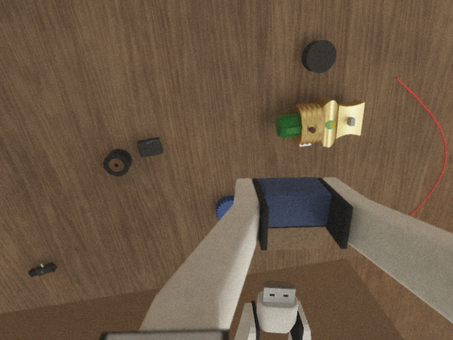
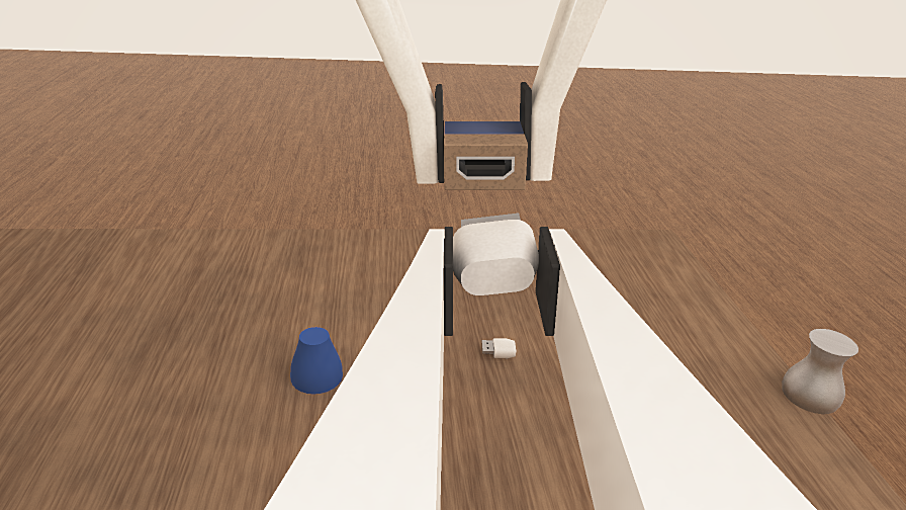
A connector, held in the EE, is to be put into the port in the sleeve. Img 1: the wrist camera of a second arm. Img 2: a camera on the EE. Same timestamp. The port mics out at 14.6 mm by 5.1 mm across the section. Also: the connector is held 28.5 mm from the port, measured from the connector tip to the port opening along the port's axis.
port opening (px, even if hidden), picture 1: (287, 238)
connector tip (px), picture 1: (279, 284)
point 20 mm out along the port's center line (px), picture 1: (282, 277)
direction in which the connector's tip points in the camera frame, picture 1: [0.00, -0.92, -0.38]
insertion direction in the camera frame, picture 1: [0.00, -0.92, -0.39]
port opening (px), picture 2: (485, 168)
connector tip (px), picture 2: (490, 224)
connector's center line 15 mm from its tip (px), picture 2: (494, 252)
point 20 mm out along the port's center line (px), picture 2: (488, 194)
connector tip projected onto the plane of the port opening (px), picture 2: (485, 182)
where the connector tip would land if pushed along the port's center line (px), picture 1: (284, 232)

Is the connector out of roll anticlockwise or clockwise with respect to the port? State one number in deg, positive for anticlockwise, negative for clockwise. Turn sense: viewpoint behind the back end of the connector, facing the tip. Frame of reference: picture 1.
7.2

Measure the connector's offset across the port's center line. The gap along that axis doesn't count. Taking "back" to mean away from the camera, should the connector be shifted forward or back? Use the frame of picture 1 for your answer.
forward

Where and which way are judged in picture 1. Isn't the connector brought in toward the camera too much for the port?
No

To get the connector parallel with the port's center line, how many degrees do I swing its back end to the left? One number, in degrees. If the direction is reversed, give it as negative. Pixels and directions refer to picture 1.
0.1

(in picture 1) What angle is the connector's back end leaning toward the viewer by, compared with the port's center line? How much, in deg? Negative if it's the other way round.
0.2

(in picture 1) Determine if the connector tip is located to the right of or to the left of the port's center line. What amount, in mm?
1 mm left

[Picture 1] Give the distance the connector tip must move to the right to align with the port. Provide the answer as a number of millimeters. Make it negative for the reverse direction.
1
